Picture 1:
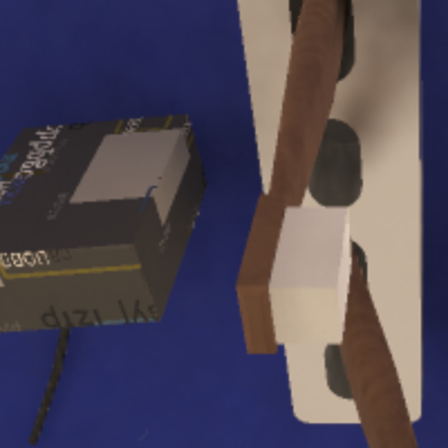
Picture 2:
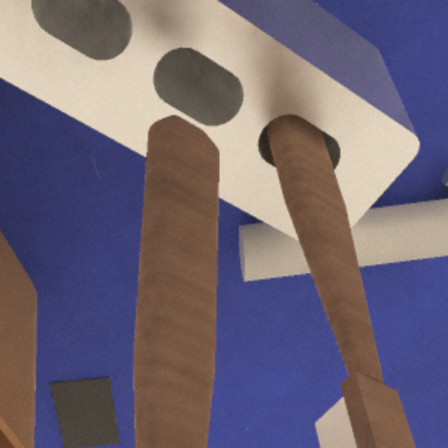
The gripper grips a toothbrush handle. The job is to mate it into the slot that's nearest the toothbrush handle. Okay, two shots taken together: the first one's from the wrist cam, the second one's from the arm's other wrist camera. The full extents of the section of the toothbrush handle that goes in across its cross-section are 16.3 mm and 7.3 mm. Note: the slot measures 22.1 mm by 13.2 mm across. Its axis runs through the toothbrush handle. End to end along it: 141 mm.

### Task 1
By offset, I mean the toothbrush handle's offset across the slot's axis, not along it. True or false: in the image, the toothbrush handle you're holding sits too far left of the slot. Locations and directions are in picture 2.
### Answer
True

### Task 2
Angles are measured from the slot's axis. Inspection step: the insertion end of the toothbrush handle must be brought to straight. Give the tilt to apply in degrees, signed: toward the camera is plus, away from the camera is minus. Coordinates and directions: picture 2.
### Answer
-11°

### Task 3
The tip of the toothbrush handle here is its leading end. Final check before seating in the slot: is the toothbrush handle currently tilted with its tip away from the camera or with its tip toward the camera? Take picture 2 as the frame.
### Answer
It is tilted with its tip 11° toward the camera.

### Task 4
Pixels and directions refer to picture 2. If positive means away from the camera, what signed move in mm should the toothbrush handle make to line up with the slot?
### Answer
+4.0 mm

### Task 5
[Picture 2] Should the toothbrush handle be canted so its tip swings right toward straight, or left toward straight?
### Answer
Left

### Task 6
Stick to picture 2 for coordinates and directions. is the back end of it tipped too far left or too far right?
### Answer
left
